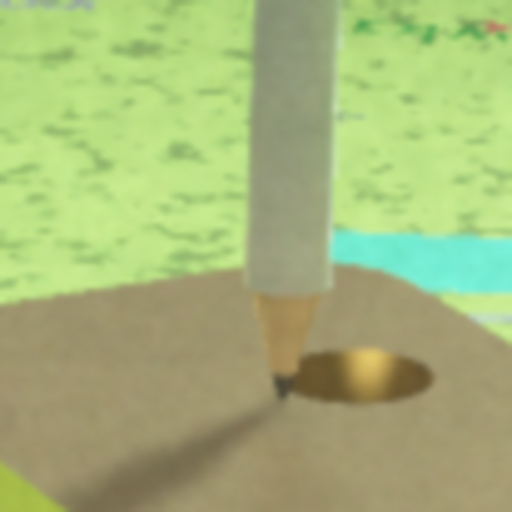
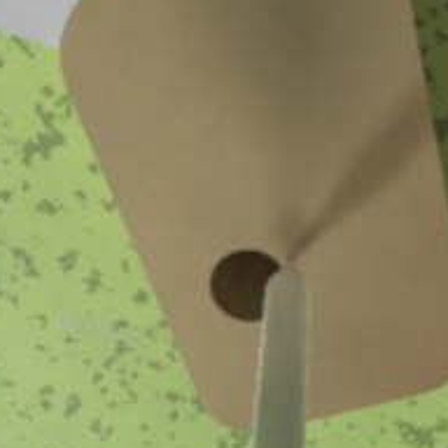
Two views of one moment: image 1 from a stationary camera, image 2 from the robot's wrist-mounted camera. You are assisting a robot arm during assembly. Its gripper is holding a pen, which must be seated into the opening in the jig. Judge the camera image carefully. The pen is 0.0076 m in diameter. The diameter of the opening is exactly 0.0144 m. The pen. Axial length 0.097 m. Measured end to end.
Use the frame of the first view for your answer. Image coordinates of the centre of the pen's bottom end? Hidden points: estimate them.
[282, 400]
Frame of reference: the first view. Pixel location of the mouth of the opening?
[354, 376]
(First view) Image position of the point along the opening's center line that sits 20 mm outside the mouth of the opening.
[358, 162]
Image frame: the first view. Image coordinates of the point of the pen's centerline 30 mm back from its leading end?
[294, 68]
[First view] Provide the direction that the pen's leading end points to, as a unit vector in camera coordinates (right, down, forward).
[-0.05, 0.97, 0.22]
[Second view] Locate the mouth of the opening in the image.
[248, 286]
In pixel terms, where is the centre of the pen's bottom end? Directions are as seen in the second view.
[290, 258]
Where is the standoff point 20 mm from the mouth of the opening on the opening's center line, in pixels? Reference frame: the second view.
[244, 344]
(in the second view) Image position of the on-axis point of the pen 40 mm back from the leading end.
[281, 395]
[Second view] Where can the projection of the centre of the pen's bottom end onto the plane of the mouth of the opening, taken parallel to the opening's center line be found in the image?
[290, 258]
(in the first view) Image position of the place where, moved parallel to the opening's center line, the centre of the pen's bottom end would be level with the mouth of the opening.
[282, 401]
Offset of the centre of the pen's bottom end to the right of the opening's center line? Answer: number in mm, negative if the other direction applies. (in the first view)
-6.4
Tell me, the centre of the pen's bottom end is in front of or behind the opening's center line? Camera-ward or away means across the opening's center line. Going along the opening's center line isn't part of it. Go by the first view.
in front
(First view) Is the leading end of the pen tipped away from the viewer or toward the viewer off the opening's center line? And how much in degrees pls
toward, 3.2°
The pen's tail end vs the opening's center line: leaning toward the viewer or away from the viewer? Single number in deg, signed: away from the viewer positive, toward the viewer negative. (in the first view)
+3.2
